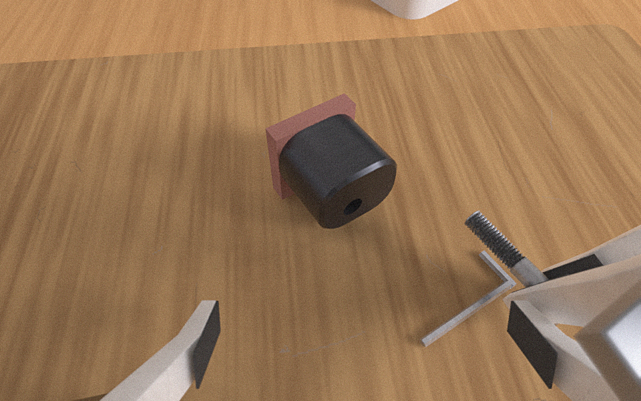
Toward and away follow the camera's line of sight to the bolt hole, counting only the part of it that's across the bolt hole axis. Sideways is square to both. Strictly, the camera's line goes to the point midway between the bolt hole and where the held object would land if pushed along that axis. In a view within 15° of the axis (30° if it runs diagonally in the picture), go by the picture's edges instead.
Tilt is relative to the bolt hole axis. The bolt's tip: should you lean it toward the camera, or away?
away

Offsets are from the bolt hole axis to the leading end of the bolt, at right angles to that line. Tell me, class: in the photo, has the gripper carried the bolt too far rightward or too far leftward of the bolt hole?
It has carried it too far rightward.

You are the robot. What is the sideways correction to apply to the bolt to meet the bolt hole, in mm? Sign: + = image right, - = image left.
-31 mm

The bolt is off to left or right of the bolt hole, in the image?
Right
